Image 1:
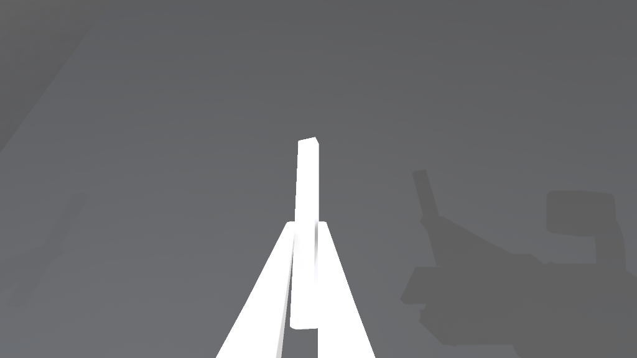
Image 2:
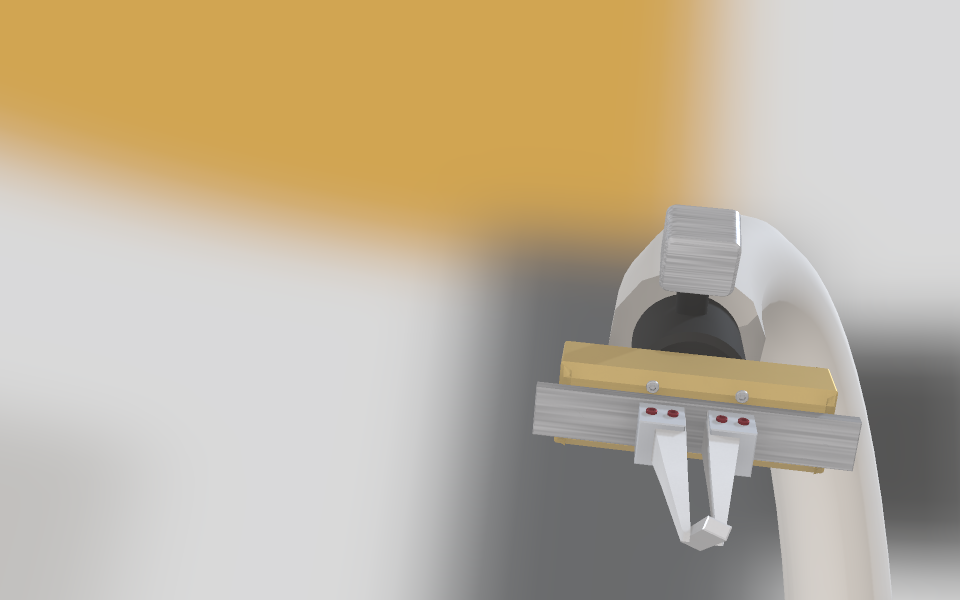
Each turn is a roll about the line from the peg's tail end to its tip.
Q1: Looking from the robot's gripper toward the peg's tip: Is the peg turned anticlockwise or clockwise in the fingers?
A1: anticlockwise

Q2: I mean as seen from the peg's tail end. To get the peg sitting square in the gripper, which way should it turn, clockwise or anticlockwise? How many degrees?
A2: clockwise, 19 deg

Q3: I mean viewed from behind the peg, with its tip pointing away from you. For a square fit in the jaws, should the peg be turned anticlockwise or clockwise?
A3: clockwise
